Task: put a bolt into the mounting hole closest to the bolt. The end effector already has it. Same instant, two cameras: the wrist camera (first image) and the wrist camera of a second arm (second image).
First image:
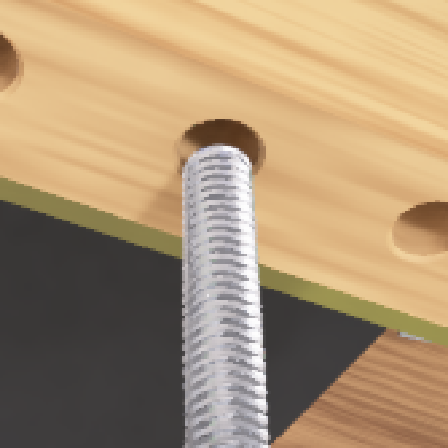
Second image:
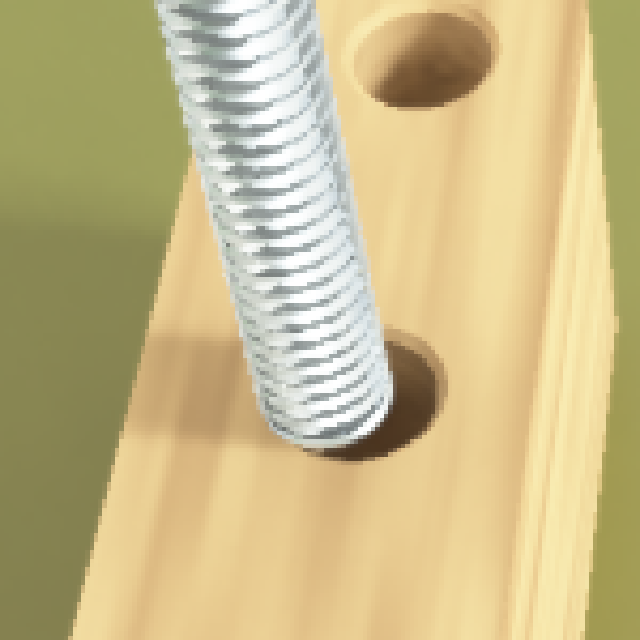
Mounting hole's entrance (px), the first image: (218, 155)
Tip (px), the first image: (217, 169)
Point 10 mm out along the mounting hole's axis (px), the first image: (220, 205)
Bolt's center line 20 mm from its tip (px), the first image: (221, 274)
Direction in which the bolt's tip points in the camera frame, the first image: [0.03, -0.78, 0.63]
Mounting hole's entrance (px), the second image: (359, 392)
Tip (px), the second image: (327, 400)
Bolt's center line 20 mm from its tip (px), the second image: (285, 217)
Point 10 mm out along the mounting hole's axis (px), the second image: (340, 304)
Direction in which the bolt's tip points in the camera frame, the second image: [0.04, 0.63, 0.78]
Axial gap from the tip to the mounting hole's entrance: 0.2 mm
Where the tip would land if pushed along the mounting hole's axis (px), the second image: (327, 401)
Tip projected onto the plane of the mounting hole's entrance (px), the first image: (217, 168)
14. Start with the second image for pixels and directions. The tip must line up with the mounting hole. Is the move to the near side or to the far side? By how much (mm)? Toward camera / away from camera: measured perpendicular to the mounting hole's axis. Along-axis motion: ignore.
0.3 mm to the far side
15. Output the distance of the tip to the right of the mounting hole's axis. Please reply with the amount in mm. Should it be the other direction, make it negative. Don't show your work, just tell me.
-2.5
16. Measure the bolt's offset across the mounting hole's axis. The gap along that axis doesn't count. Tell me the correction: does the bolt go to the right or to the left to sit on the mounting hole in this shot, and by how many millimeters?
To the right, 2.5 millimeters
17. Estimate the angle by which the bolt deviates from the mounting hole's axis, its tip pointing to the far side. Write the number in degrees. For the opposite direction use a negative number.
0
